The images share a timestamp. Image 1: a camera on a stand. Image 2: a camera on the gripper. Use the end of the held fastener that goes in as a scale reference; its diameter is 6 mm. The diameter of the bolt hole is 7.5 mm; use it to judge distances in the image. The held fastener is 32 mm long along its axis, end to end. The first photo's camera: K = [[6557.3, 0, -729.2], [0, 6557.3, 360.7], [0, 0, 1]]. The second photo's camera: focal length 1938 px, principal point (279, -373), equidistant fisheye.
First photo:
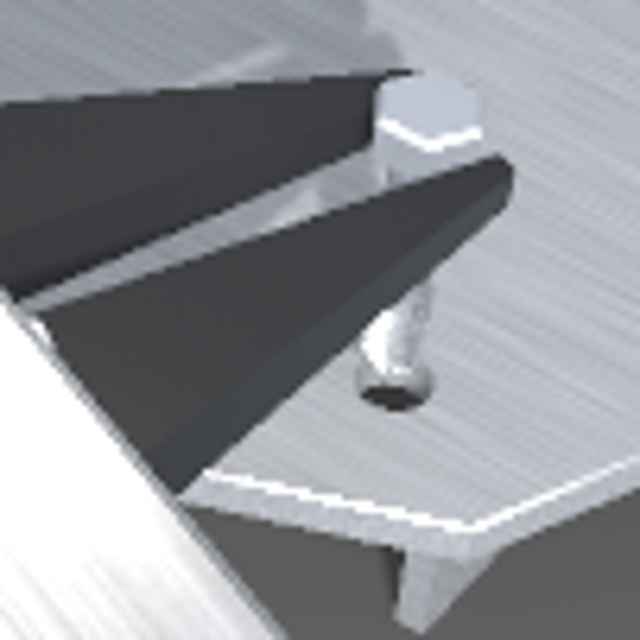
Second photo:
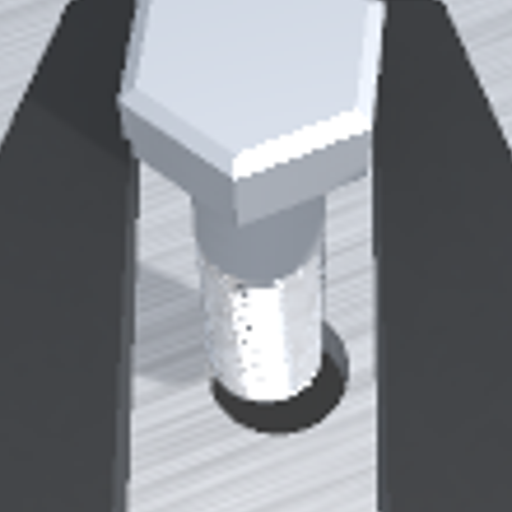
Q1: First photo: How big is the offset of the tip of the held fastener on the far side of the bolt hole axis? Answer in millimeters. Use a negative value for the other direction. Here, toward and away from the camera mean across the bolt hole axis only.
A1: 0.3
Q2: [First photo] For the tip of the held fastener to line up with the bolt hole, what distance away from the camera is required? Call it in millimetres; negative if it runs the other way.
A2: -0.3
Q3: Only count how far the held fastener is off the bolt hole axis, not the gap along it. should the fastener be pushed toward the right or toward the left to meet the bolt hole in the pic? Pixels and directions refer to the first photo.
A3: toward the right
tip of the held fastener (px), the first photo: (391, 352)
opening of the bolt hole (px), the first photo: (394, 381)
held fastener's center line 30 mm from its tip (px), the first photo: (429, 118)
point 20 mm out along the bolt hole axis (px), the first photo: (418, 230)
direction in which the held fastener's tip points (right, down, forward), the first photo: [0.01, 0.69, 0.72]
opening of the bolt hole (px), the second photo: (278, 368)
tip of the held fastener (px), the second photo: (265, 351)
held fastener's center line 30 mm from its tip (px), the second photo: (253, 66)
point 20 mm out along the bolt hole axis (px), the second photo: (277, 213)
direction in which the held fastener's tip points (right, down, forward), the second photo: [0.01, 0.68, 0.74]
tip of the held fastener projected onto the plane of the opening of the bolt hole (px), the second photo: (265, 374)
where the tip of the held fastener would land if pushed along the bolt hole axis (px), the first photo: (387, 378)
